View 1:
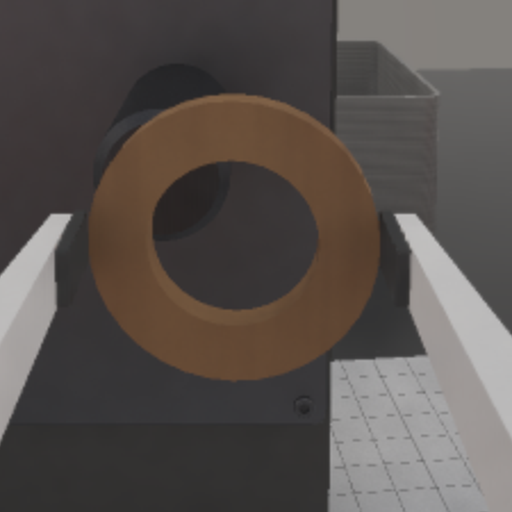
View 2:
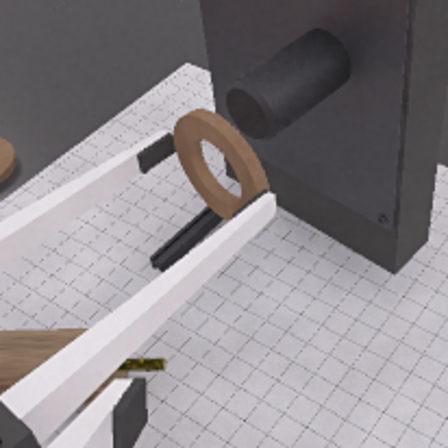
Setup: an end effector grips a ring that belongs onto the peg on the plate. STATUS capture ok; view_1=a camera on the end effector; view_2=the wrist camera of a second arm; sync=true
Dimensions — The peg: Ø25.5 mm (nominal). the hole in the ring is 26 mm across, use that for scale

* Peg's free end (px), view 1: [160, 179]
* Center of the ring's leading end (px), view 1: [234, 231]
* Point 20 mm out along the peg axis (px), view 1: [149, 218]
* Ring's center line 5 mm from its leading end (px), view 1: [232, 244]
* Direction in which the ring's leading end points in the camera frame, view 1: [0.06, -0.15, 0.99]
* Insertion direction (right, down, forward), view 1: [0.00, -0.16, 0.99]
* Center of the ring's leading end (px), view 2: [226, 165]
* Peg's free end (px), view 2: [246, 114]
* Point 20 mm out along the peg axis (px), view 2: [208, 141]
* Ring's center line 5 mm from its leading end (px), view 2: [215, 172]
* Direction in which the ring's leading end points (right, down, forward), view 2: [0.68, -0.54, 0.50]
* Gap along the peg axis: 24.6 mm
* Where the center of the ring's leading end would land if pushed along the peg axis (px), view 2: [274, 130]
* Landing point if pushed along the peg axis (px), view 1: [235, 181]
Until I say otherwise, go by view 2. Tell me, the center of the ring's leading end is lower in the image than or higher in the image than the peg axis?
Lower
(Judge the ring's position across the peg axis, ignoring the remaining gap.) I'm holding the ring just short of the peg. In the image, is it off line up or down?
down
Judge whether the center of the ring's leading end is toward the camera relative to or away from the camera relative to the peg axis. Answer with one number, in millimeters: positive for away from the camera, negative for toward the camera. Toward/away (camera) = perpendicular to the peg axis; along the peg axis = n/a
-8.9
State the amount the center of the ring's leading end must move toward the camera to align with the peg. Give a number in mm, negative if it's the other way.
-8.9
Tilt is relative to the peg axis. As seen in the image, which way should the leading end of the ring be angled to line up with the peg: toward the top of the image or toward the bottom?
top
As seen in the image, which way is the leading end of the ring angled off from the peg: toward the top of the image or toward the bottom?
bottom
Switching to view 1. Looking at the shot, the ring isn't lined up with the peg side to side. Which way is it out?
Right
